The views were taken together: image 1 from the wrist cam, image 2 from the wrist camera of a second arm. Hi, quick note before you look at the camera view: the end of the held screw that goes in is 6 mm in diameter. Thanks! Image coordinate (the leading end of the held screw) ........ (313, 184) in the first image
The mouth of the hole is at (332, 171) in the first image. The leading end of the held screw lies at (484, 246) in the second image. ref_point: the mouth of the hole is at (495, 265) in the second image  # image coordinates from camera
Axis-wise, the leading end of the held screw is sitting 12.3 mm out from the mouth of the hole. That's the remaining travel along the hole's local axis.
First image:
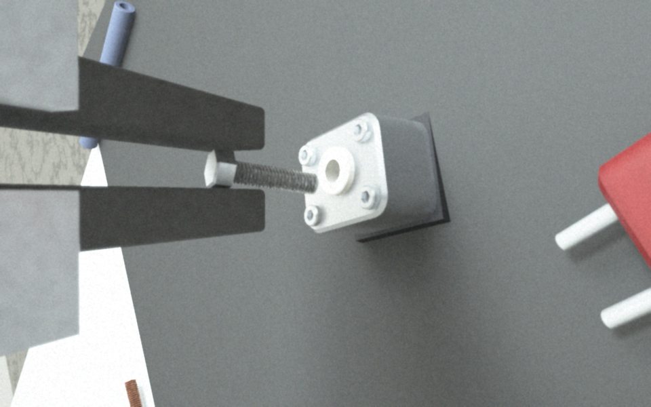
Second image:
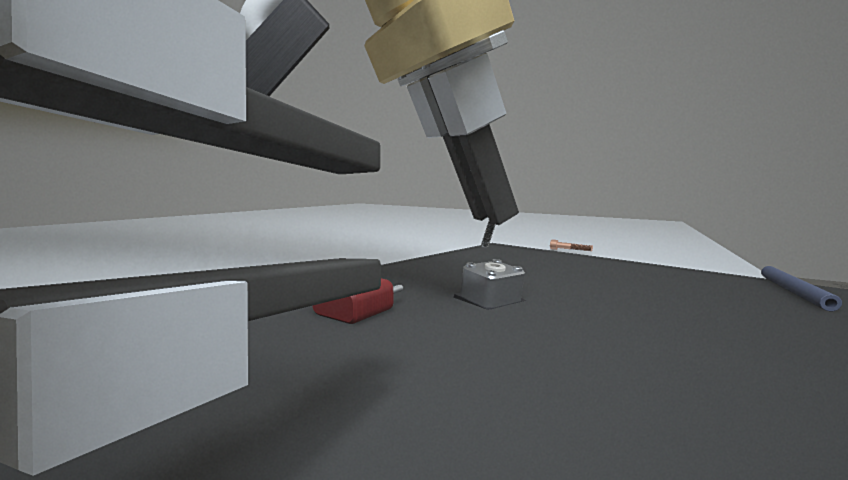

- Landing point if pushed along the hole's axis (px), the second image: (482, 263)
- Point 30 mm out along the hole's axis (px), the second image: (500, 222)
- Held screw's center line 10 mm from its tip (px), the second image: (488, 232)
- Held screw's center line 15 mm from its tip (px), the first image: (262, 176)
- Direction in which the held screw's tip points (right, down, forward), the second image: [-0.27, 0.94, 0.21]
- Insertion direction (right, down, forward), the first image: [0.78, 0.04, 0.62]
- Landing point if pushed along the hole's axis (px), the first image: (348, 187)
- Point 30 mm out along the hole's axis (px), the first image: (243, 162)

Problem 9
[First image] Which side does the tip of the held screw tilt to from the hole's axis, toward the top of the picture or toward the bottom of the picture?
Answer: Down

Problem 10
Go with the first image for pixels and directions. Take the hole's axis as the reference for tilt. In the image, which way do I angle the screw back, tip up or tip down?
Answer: Tip up

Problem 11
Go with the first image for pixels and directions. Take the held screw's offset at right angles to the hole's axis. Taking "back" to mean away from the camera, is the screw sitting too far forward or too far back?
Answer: too far forward
